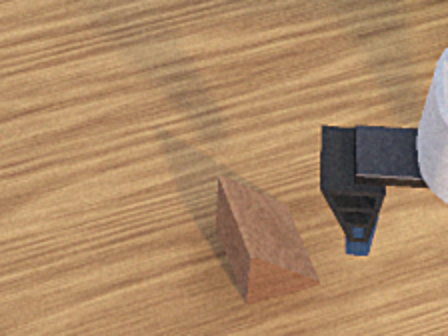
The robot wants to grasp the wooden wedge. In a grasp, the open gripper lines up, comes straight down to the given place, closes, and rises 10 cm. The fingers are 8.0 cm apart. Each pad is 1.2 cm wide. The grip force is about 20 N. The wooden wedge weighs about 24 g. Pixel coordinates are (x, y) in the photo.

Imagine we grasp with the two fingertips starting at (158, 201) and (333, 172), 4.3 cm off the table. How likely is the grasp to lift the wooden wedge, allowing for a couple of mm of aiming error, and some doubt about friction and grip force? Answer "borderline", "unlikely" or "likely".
borderline
